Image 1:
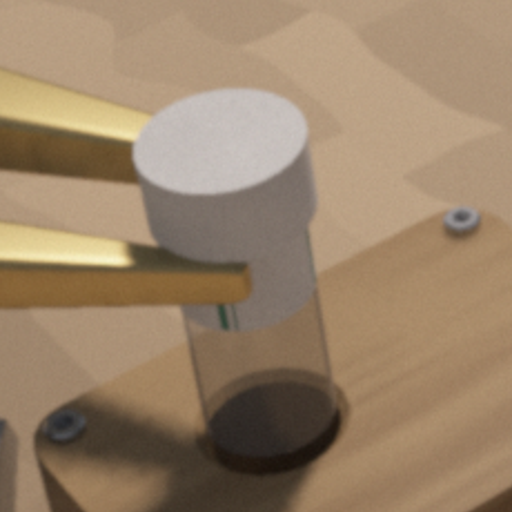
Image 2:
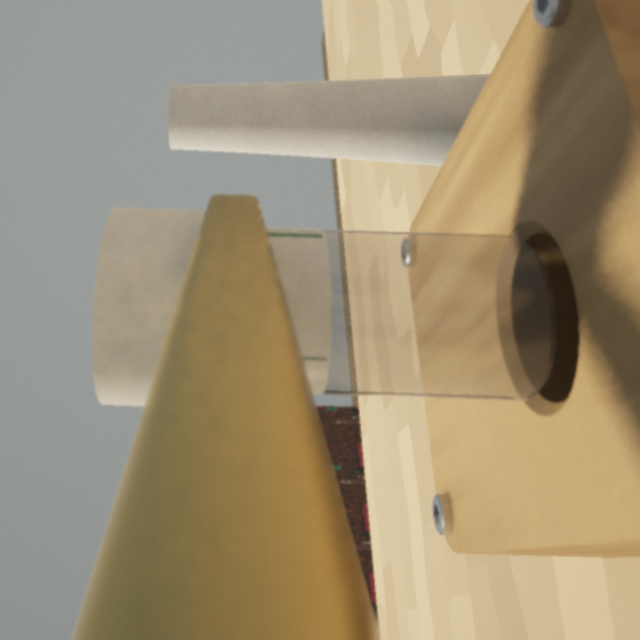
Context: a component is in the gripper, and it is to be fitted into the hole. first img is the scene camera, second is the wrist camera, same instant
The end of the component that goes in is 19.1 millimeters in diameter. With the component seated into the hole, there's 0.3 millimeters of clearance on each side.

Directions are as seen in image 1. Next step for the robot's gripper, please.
It's lined up and straight, so slide it straight in.
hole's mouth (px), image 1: x=272, y=420
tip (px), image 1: x=271, y=414
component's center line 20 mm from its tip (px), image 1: x=251, y=307
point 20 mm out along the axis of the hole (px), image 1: x=252, y=313
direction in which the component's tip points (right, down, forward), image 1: [0.08, 0.82, 0.56]
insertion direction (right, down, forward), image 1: [0.08, 0.83, 0.55]
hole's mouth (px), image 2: x=532, y=315
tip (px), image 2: x=522, y=315
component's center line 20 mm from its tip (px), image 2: x=353, y=310
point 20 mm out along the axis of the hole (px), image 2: x=363, y=311
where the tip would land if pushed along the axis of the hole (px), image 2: x=532, y=316
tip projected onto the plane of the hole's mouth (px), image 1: x=272, y=419

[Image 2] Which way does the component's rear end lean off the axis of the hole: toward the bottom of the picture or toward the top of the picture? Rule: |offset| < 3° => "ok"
ok
